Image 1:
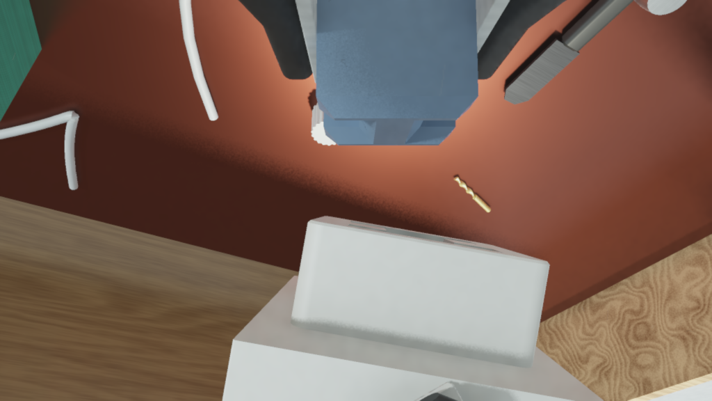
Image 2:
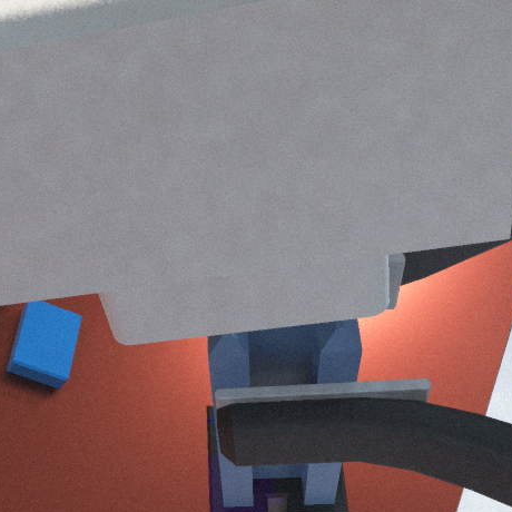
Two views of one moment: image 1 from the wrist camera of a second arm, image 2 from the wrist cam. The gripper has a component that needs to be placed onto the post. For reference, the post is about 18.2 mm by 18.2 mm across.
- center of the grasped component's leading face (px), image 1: (417, 234)
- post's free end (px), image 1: (391, 133)
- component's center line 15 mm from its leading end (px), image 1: (398, 345)
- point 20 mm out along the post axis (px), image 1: (393, 290)
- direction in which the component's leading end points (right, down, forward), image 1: [0.17, -0.99, 0.01]
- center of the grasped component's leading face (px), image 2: (242, 241)
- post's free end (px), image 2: (278, 282)
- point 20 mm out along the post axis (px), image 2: (281, 168)
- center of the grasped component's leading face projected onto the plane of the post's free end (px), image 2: (245, 308)
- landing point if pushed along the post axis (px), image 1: (415, 141)
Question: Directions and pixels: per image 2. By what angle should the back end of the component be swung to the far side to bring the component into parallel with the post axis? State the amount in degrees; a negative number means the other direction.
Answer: -10
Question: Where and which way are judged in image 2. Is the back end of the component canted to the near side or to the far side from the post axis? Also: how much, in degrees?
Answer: 10° to the far side
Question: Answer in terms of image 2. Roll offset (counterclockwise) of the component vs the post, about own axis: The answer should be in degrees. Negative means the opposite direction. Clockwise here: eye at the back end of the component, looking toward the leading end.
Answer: 0
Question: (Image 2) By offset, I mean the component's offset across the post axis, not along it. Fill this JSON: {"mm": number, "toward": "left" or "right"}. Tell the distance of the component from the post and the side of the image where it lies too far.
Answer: {"mm": 4, "toward": "left"}
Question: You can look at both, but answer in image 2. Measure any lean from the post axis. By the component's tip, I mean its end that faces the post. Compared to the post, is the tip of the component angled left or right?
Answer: Right.
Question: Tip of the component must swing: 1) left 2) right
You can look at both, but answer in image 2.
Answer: 1
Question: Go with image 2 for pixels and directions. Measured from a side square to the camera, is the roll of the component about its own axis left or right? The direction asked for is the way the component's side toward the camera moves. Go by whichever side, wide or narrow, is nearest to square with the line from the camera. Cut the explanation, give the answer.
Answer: left
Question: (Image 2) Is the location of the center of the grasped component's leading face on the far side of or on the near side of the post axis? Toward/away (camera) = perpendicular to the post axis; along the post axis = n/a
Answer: near side
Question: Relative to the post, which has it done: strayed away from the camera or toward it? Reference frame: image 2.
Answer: toward
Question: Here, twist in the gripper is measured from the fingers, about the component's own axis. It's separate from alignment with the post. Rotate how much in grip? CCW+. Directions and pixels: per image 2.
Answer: +2°
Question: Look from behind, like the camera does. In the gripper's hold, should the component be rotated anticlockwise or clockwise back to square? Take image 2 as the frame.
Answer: It should be rotated anticlockwise by 2 degrees.
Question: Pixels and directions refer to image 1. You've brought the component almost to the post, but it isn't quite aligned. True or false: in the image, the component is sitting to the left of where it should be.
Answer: False
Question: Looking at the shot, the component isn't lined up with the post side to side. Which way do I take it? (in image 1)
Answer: Left
